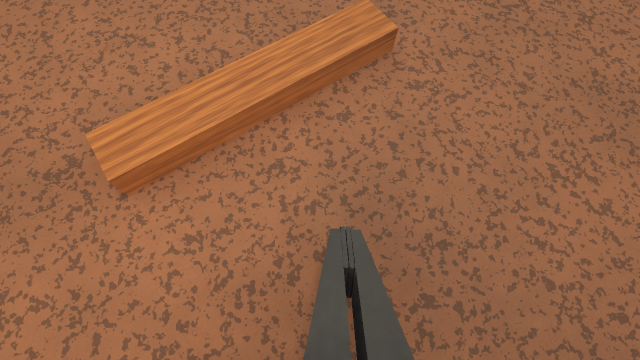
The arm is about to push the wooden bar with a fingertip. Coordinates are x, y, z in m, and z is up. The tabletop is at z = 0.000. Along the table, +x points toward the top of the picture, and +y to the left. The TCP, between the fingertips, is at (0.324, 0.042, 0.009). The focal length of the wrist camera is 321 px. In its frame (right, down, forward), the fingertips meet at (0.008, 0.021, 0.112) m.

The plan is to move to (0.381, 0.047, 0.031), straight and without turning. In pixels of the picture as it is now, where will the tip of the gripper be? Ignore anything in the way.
(332, 70)

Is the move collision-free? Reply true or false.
true

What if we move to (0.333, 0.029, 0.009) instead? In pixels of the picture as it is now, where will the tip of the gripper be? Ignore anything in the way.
(380, 216)
